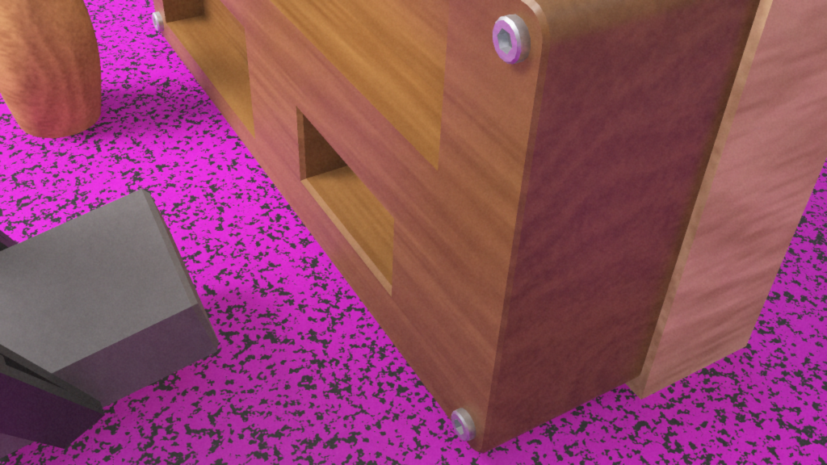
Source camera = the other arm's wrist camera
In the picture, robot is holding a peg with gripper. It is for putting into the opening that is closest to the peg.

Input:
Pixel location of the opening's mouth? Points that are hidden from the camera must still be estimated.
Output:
[341, 197]

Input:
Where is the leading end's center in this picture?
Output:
[182, 264]

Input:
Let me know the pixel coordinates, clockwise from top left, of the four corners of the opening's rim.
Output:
[298, 112], [391, 219], [389, 290], [302, 179]

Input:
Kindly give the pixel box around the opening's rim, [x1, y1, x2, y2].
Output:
[298, 112, 391, 290]

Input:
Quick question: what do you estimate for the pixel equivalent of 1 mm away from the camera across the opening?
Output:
1.8

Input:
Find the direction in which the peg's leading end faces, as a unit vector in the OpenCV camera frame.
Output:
[0.88, -0.43, 0.20]

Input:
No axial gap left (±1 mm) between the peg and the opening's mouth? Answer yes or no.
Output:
No

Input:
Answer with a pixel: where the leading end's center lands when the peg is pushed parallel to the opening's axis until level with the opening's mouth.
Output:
[341, 211]

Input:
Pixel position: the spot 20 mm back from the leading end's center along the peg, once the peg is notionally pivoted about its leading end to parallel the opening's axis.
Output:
[73, 300]

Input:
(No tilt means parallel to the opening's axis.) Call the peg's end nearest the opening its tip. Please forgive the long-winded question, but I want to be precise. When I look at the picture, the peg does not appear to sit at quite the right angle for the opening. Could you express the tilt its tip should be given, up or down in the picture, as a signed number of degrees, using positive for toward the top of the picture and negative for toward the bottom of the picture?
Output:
-7°

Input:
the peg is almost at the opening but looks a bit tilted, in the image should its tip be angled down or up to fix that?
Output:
its tip should be angled down.

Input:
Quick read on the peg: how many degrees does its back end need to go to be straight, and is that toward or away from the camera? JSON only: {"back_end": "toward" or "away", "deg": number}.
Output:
{"back_end": "toward", "deg": 12}

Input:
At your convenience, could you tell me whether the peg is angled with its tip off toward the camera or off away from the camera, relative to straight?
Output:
Toward

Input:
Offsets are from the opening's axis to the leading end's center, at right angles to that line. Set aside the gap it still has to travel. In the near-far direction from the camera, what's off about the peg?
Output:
It's too far from the camera.

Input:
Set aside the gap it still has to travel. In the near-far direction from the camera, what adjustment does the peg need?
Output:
Move it nearer the camera.
